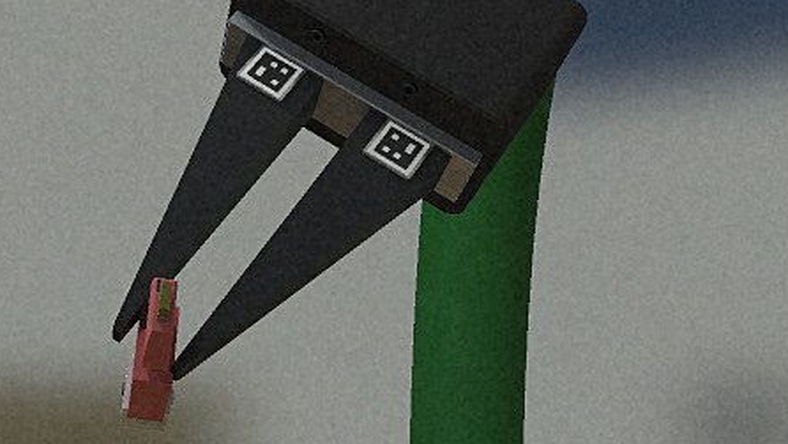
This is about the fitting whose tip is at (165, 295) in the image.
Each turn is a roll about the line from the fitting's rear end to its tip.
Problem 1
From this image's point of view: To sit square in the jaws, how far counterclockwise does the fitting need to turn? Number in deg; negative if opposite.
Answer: -30
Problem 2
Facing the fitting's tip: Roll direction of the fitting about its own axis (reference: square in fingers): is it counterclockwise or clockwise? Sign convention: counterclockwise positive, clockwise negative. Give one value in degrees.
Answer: 30
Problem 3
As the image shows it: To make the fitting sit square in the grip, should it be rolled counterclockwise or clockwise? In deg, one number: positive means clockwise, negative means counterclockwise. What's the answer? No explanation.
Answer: 30
